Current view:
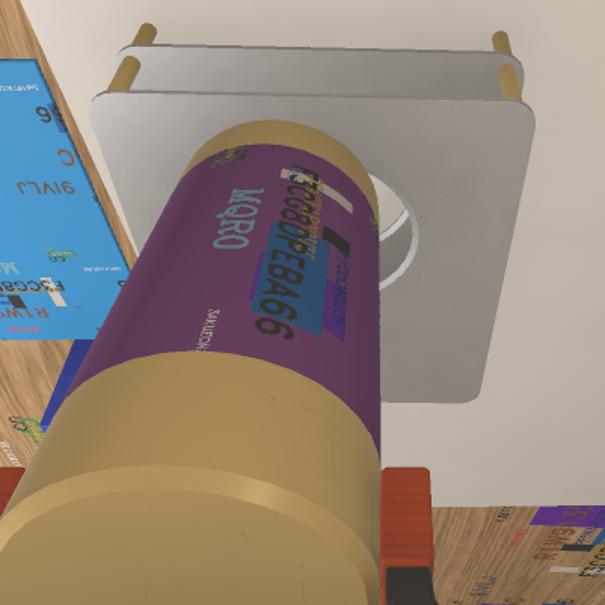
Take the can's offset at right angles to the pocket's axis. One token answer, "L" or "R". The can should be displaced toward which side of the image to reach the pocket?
R
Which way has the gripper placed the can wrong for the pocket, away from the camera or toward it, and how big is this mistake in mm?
Toward the camera, 16.1 mm.
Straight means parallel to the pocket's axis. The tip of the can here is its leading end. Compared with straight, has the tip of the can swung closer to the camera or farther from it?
farther
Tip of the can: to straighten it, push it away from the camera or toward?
Toward
